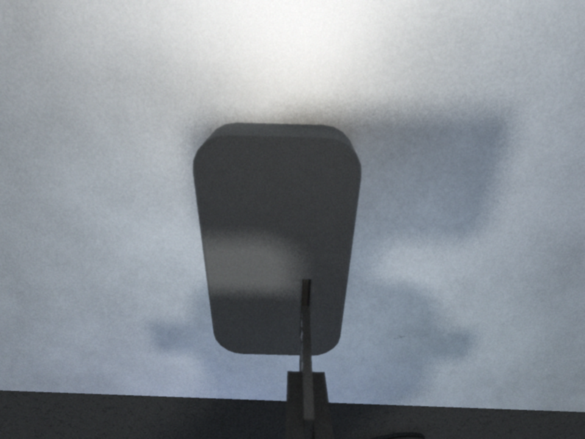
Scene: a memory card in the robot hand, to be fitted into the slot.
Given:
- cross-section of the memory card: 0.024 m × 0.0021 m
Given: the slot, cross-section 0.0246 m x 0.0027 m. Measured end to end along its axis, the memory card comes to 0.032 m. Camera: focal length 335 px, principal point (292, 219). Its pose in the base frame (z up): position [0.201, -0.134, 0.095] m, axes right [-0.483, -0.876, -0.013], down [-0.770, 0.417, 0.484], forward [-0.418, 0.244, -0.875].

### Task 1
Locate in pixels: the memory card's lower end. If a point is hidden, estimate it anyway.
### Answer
(304, 335)
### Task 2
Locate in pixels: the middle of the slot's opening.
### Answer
(305, 310)
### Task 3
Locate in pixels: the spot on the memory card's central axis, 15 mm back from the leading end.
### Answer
(304, 381)
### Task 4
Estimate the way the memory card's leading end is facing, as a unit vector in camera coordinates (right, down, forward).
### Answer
[0.01, -0.48, 0.88]
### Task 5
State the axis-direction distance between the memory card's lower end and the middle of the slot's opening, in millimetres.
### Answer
9.4 mm
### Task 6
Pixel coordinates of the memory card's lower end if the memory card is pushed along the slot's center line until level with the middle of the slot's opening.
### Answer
(303, 312)
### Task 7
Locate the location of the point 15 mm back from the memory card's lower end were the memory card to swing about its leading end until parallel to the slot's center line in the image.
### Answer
(304, 381)
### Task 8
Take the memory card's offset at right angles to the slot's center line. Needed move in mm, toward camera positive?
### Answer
1.0 mm
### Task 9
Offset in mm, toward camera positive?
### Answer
-1.0 mm
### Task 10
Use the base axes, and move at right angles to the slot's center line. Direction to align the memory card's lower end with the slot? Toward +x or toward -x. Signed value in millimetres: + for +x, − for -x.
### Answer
0.7
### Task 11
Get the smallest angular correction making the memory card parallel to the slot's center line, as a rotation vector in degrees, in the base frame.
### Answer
[0, 0, 0]
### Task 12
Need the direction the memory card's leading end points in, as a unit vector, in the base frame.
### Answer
[0.00, 0.00, -1.00]
